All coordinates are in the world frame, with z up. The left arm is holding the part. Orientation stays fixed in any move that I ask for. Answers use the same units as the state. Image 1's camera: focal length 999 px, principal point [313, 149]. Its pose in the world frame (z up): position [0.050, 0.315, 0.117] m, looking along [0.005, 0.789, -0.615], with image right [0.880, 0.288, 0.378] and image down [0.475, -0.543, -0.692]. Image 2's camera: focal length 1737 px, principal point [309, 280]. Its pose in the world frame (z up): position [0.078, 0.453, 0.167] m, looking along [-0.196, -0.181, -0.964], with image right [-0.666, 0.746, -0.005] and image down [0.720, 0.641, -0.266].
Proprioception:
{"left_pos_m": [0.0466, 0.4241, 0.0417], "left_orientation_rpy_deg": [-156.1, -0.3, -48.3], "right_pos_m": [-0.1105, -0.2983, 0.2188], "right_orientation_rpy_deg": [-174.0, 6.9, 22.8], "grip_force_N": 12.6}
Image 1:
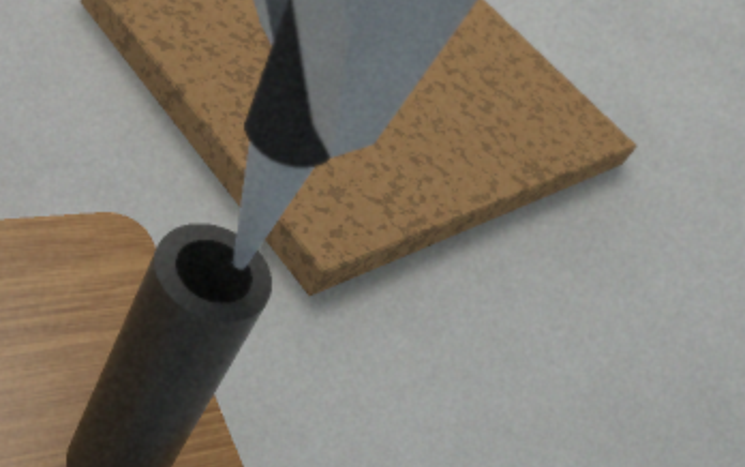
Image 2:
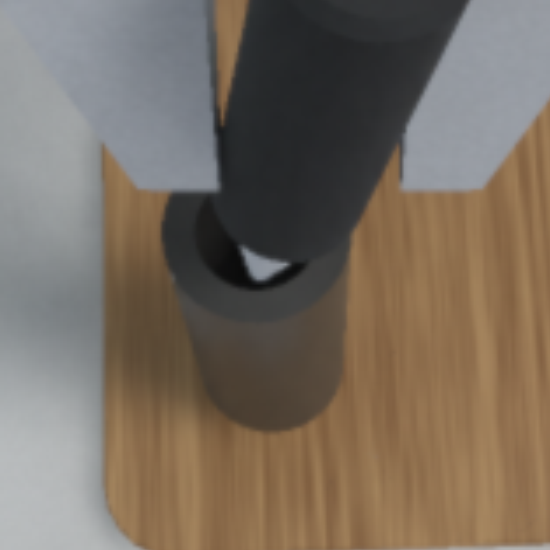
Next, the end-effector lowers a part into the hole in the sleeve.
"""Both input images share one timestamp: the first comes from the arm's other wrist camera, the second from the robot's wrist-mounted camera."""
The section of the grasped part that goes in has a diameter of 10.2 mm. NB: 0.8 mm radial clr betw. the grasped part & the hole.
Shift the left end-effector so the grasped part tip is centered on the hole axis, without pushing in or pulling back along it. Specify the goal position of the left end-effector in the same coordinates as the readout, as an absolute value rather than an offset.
[0.0439, 0.4211, 0.0417]
